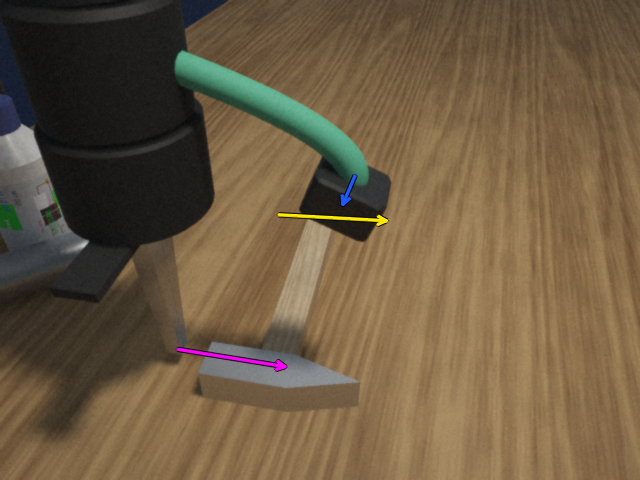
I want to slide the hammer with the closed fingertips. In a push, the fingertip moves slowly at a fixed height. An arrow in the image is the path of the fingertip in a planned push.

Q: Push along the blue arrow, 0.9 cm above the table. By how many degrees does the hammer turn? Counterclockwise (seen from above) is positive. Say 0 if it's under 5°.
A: 0
